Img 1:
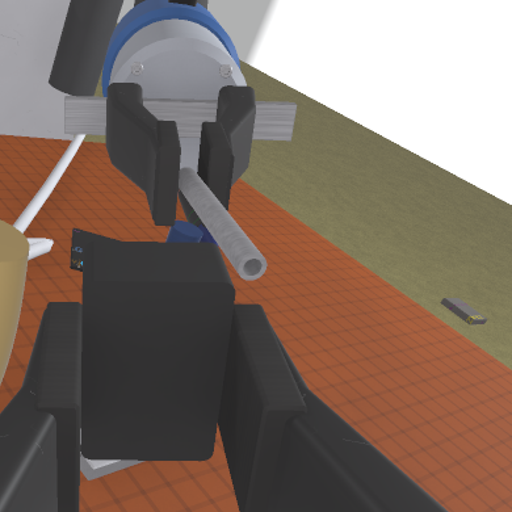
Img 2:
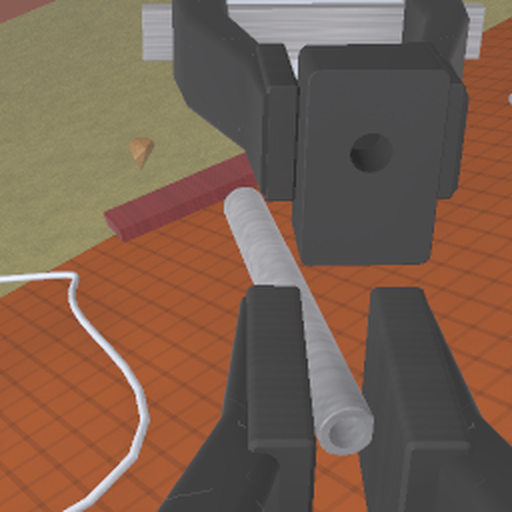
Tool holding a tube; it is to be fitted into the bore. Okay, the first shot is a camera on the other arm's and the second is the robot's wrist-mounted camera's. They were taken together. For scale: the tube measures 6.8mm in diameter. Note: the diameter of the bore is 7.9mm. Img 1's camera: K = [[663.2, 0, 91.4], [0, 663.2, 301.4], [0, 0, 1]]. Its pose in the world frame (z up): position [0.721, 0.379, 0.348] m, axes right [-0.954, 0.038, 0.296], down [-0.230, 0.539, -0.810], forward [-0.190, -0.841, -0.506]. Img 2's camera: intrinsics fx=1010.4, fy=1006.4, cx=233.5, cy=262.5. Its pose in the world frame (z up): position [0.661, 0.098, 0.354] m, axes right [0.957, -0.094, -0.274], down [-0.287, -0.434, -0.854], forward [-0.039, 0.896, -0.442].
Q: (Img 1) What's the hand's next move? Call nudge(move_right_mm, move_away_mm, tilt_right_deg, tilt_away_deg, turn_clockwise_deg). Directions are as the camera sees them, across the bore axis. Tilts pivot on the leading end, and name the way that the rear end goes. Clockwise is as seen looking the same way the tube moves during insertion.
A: nudge(-23.2, -8.7, 7, 3, 0)
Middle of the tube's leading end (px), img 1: (252,267)
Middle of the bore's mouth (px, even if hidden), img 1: (150,314)
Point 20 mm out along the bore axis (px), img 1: (143,268)
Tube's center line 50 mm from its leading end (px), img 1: (194,189)
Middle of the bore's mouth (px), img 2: (371,153)
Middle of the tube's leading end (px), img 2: (243,206)
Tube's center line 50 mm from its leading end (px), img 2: (323,379)
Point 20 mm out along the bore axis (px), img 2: (392,199)
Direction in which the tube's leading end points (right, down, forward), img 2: [-0.18, -0.47, 0.86]
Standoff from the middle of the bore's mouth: 22 mm
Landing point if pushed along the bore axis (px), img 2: (236,155)
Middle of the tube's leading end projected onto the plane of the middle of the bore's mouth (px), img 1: (275,316)
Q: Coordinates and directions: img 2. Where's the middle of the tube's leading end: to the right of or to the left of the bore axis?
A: Left
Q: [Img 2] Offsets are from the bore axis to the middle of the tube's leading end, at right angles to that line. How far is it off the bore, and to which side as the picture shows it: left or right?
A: 24 mm to the left
